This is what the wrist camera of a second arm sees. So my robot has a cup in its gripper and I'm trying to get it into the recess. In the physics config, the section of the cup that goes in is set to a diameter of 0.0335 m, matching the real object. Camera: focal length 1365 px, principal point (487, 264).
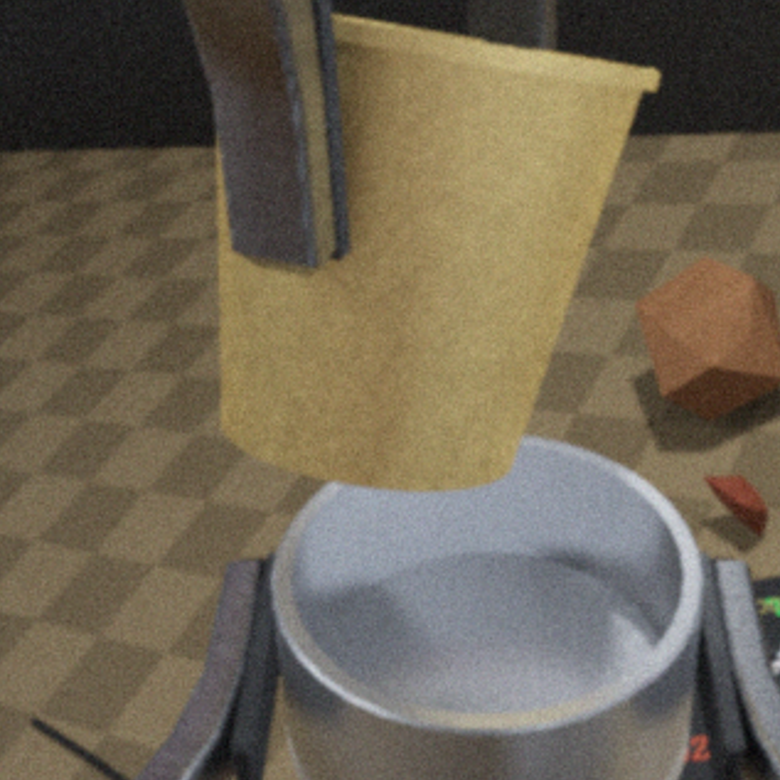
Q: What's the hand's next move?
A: Tilt the cup's tail end 11° to the left and 20° toward the viewer, pivoting on its leading end. Shift the cup 13.1 mm to the right and 7.9 mm toward the viewer. Then guide it straight in.
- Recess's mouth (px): (487, 561)
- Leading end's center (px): (368, 438)
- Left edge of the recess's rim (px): (291, 570)
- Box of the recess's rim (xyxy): [292, 442, 683, 714]
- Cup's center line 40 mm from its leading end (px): (424, 91)
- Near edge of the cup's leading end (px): (374, 488)
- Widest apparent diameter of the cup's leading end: 293 px
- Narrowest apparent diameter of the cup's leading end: 88 px
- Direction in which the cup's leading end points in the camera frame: [-0.17, 0.97, 0.16]
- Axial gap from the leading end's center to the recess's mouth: 12.1 mm
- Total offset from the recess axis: 15.3 mm
